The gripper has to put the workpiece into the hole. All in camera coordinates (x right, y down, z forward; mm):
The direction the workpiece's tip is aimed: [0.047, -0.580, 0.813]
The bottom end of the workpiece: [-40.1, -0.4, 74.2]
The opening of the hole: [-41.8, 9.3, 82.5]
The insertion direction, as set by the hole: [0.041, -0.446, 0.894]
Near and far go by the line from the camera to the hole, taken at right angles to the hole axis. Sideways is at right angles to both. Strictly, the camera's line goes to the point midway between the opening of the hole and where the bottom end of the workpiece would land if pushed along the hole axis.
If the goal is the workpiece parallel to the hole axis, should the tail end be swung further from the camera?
No

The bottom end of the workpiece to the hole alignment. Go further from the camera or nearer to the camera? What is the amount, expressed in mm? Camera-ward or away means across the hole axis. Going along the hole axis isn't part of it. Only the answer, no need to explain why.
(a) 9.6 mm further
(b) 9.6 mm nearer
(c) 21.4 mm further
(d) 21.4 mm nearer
a

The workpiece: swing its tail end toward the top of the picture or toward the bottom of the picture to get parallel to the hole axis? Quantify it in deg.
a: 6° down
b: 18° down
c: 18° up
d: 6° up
d

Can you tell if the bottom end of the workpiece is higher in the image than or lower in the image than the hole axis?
Higher
